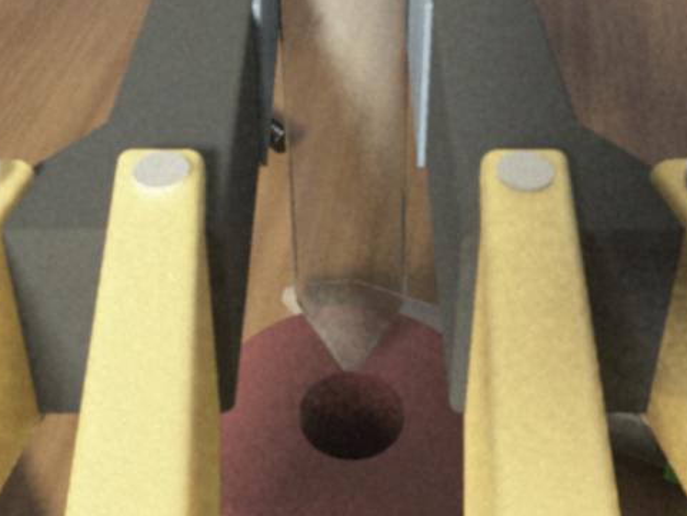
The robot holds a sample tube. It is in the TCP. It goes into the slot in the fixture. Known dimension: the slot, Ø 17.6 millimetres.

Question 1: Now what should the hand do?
It's lined up and straight, so slide it straight in.
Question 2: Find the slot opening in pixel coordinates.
(351, 414)
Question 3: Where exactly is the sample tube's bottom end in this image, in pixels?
(351, 360)
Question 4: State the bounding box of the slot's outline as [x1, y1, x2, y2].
[298, 371, 404, 460]
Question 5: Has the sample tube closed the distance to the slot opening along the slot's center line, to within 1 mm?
no
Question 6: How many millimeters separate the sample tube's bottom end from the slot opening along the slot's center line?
12.7 mm
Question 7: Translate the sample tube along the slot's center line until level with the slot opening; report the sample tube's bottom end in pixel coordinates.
(352, 414)
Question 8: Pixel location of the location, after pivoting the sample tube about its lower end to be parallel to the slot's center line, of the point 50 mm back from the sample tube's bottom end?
(351, 105)
